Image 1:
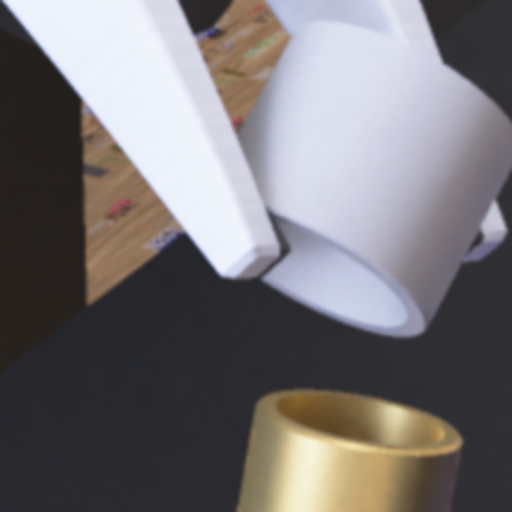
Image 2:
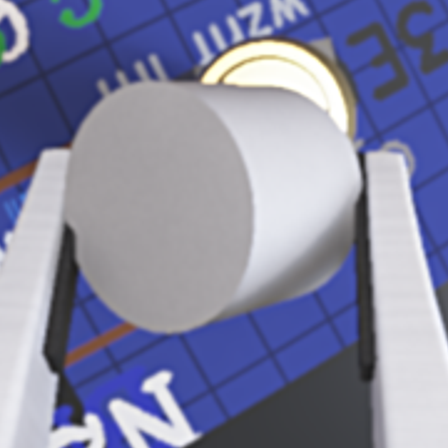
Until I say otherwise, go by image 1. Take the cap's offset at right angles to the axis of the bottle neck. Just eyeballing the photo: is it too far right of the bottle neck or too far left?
It's too far left.
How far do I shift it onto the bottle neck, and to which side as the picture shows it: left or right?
8.3 mm to the right
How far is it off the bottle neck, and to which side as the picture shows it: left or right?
8.3 mm to the left
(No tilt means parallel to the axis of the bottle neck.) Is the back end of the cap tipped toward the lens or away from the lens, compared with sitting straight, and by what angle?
Away from the lens, 28°
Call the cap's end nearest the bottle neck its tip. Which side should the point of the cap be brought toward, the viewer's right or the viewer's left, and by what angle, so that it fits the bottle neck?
The viewer's right, 18°
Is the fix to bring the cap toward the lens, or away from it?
Toward the lens, 5.4 mm.
